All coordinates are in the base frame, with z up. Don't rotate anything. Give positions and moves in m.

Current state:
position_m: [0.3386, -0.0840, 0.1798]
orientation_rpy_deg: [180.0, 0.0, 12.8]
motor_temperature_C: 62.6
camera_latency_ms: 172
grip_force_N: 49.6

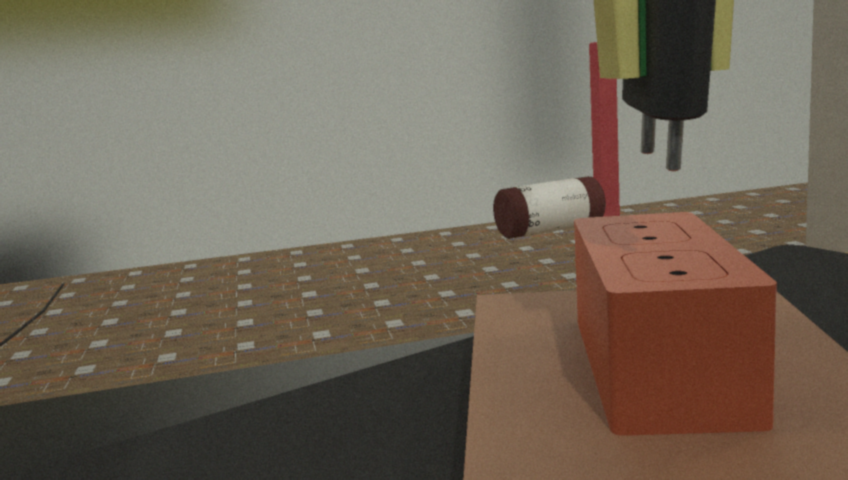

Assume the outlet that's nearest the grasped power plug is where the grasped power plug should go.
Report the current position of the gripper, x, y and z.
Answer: [0.3386, -0.0840, 0.1798]
